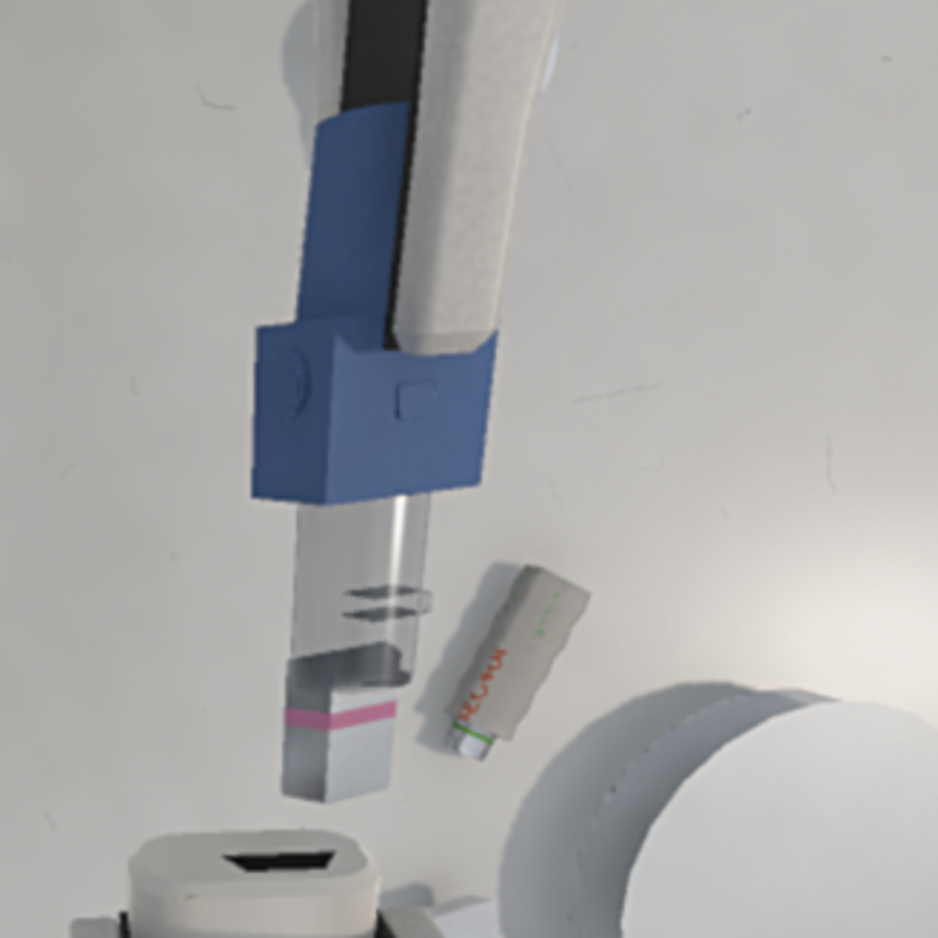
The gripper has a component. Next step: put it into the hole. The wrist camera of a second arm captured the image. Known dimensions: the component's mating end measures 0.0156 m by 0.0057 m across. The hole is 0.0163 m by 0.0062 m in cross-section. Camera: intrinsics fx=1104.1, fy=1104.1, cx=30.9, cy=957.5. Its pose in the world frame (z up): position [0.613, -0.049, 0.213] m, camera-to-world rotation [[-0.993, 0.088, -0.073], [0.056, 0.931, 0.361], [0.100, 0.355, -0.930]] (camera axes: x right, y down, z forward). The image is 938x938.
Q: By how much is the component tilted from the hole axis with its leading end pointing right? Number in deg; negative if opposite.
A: 1

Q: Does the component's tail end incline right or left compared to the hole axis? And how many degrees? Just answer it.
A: Left, 1 degree

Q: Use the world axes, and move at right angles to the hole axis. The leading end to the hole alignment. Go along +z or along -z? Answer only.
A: -z

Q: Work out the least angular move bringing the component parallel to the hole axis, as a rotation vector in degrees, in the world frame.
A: [0, 0, -1]

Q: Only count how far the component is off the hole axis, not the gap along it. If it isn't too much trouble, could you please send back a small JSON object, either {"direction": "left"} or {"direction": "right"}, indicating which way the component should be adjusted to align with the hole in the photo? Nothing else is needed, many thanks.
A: {"direction": "left"}

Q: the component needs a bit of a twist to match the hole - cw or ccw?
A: cw

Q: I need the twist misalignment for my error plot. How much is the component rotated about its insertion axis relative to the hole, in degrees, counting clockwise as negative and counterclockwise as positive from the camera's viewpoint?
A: 26°

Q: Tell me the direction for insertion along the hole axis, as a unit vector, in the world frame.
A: [0.00, 0.99, -0.12]

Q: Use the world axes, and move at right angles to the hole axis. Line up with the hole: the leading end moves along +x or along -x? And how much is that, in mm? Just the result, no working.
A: +x, 6.6 mm

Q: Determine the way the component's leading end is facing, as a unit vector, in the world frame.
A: [-0.02, 0.99, -0.11]

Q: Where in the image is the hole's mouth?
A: (282, 861)

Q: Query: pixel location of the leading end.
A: (342, 790)

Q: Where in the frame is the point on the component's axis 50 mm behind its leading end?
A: (373, 355)

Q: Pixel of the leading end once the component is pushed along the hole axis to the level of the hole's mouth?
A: (335, 866)

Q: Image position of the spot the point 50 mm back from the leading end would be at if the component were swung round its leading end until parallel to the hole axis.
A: (383, 355)

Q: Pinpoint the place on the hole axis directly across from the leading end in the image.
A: (287, 787)
